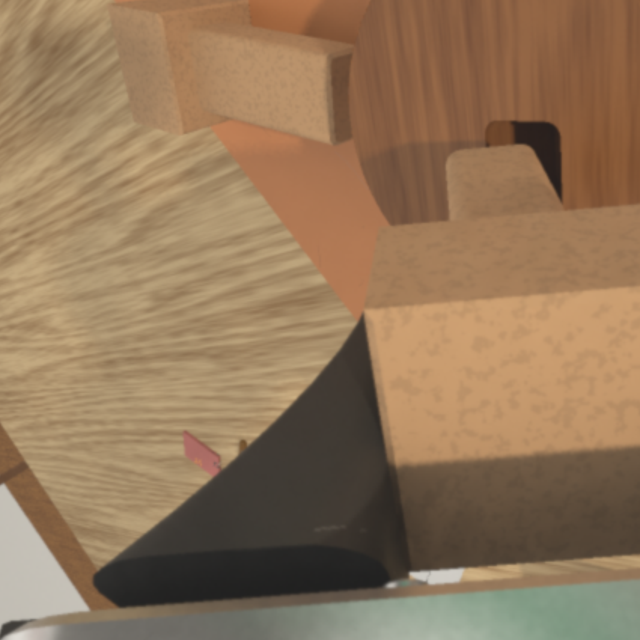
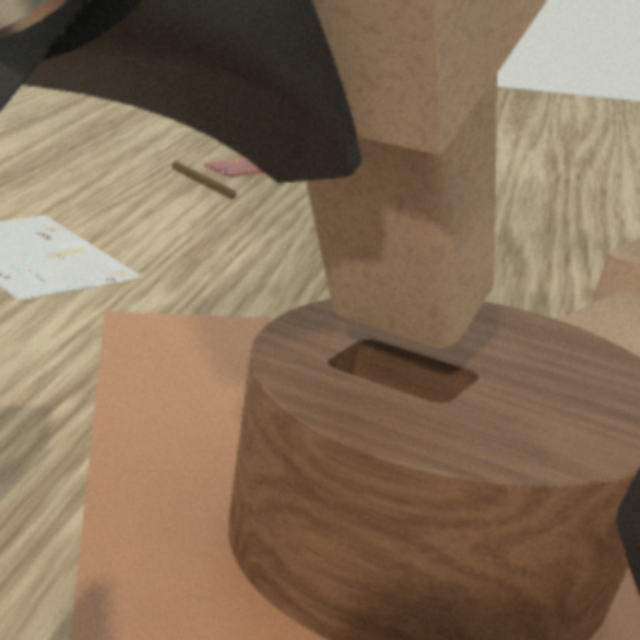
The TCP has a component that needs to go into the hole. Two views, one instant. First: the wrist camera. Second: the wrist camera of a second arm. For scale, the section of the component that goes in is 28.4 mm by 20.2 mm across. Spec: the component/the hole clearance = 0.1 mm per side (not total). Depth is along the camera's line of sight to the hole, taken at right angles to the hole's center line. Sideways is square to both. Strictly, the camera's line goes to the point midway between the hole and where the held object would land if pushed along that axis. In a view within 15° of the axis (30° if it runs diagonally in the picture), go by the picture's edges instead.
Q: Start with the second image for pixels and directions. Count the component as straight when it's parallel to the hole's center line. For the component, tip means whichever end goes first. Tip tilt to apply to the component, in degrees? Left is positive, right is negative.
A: +11°

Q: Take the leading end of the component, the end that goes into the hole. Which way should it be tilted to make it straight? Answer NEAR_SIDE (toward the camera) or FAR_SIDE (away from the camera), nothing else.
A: NEAR_SIDE

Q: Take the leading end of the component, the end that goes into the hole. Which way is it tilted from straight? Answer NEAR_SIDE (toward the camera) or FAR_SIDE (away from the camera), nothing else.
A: FAR_SIDE

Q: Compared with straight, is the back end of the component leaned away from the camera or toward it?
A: Toward the camera

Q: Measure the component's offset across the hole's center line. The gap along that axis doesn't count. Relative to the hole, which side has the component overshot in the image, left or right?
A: Left
